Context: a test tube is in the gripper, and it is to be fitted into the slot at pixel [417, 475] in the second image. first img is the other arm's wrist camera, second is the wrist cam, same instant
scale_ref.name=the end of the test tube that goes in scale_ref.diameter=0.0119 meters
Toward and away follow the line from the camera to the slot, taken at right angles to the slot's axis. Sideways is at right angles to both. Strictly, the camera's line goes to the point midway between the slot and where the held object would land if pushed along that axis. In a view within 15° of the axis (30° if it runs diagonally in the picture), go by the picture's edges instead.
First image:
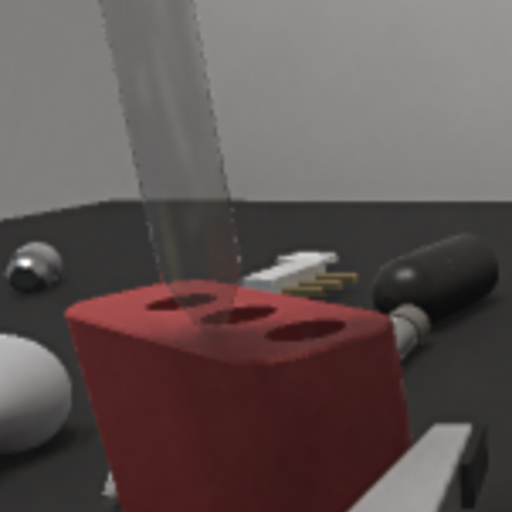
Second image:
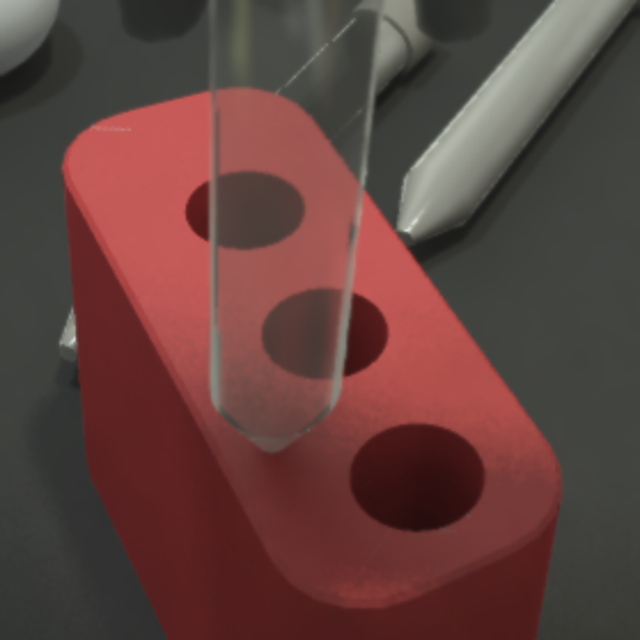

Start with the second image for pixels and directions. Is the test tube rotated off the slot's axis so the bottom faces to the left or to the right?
Left
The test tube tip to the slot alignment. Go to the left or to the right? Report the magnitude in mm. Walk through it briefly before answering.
Bottom at (272, 438), slot at (417, 475)
Gap along the axis ≈ 0.4 mm
Pushed straight in, it lands at (272, 441)
Its miss has a component of 147.0 px to the left
Scale that way ≈ 10.51 px/mm
Offset = 147.0 / 10.51 = 14.0 mm
Answer: Right, 14.0 mm
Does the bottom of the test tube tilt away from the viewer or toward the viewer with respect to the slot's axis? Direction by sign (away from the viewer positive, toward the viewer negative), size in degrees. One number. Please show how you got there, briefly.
Bottom at (272, 438)
50 mm back along its center line: (292, 104)
If it were straight, that would be at (280, 23)
The difference has a component of 71.6 px toward the viewer
At about 7.92 px/mm, that's 71.6 / 7.92 = 9.0 mm
Its back end leans asin(9.0 / 50) = 10° that way, so its bottom points away from the viewer
Answer: +10
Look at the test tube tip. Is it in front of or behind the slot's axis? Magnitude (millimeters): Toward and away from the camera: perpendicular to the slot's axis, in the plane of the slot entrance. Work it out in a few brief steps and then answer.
The second image: bottom at (272, 438), slot at (417, 475)
The first image: bottom at (214, 335), slot at (306, 330)
Let g be the gap along the axis, d the offset away from the second image's camera, and s the offset to the right in the second image
s ≈ -14.0 mm
In the second image it looks 2.6 mm out along the axis: 0.63 g + 0.78 d + 0.05 s = 2.6
In the first image it looks 1.2 mm out along the axis: 0.97 g + 0.24 d + 0.01 s = 1.2
Solving: g = 0.4 mm, d = 3.9 mm
Answer: Behind, 3.9 mm
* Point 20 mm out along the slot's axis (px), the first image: (282, 205)
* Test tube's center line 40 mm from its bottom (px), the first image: (161, 74)
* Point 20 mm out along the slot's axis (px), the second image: (432, 332)
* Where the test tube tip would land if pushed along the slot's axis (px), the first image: (214, 338)
